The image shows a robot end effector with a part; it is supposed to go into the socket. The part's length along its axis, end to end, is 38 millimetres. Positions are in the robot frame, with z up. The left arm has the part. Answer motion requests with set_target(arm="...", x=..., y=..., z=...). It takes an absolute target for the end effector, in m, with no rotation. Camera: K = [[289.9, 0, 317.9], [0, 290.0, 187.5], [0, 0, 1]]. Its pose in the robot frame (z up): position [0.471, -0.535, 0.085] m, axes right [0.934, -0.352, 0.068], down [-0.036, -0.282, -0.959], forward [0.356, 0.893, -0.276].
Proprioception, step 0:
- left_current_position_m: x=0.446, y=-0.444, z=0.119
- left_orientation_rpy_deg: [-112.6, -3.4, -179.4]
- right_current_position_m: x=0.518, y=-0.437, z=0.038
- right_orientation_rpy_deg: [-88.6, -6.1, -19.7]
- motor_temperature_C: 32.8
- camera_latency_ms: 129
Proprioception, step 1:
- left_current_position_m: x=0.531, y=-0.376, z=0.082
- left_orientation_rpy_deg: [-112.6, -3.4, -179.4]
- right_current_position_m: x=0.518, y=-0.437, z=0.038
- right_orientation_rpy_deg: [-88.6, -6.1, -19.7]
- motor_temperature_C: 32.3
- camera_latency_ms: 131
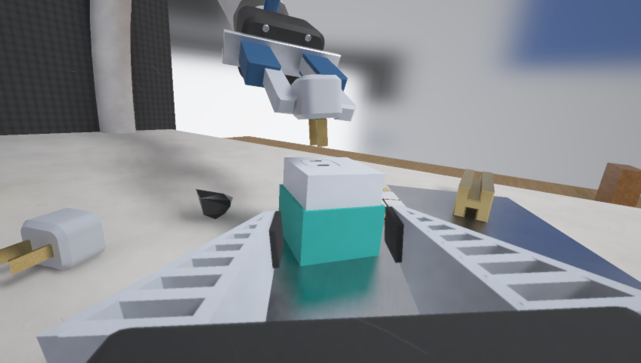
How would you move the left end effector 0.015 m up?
set_target(arm="left", x=0.531, y=-0.376, z=0.097)
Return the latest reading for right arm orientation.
[-88.6, -6.1, -19.7]
